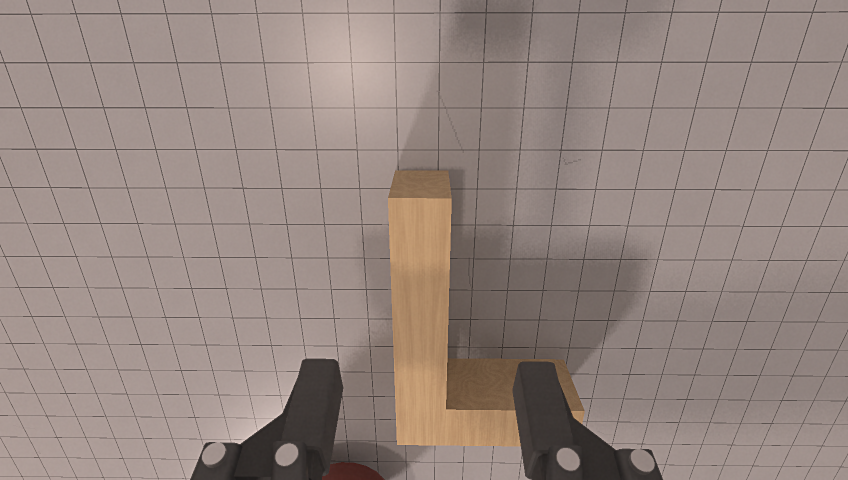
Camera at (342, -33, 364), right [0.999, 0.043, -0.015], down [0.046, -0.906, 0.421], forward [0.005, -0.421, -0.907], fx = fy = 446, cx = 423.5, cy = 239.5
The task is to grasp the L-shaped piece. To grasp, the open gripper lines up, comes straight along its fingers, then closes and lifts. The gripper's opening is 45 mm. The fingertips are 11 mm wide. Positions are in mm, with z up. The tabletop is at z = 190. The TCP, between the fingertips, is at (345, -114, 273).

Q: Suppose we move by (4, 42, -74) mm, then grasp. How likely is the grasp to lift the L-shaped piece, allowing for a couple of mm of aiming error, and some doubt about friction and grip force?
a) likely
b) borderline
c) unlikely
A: b

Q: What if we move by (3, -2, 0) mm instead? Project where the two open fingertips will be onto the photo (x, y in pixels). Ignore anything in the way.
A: (351, 380) and (523, 383)

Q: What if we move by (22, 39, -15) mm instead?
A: (432, 217) and (610, 219)

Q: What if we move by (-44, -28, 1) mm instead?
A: (189, 444) and (347, 447)

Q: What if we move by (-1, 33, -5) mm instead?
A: (334, 249) and (523, 251)

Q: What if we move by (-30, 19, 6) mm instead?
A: (203, 321) and (399, 323)

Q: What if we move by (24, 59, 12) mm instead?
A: (449, 168) and (702, 170)

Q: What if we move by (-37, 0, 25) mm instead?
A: (140, 449) and (355, 452)
